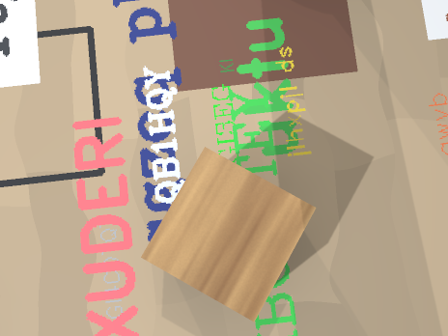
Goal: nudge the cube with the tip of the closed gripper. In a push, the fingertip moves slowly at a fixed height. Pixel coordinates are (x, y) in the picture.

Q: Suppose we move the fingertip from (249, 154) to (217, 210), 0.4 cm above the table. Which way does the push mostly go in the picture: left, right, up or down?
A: down

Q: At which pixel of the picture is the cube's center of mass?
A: (230, 235)

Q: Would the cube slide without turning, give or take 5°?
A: No
